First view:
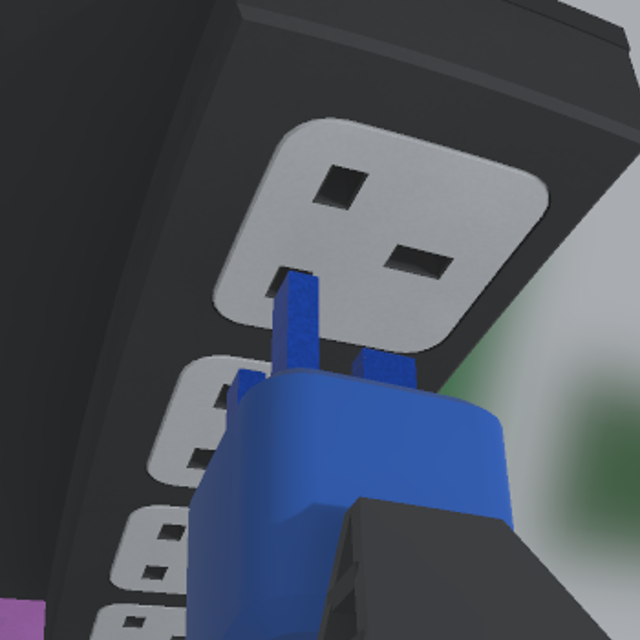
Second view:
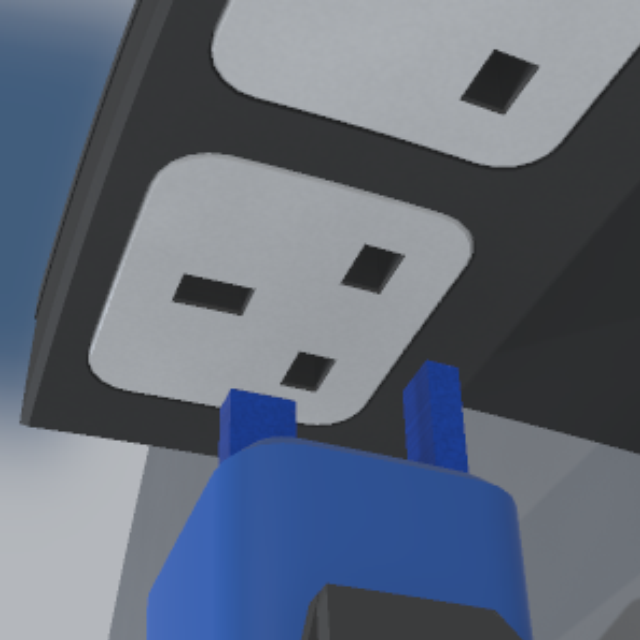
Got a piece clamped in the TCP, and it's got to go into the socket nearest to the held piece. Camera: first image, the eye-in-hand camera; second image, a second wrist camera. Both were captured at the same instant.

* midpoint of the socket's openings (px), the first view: (372, 251)
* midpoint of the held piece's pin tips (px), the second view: (317, 413)
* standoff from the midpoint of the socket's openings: 18 mm
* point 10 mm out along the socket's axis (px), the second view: (267, 366)
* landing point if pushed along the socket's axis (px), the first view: (331, 255)
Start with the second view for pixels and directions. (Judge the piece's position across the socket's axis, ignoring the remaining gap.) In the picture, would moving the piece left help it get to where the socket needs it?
Yes
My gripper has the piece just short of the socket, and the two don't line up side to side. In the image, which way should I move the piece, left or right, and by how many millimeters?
Left, 6 mm
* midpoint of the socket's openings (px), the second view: (269, 307)
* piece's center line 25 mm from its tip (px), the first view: (337, 503)
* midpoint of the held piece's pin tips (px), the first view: (334, 348)
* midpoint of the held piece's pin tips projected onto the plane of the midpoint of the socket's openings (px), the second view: (317, 304)
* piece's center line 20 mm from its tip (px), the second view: (321, 555)
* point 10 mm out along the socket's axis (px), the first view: (375, 301)
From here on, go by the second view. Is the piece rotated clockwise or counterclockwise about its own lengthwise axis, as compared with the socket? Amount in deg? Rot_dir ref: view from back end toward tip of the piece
clockwise, 1 degree
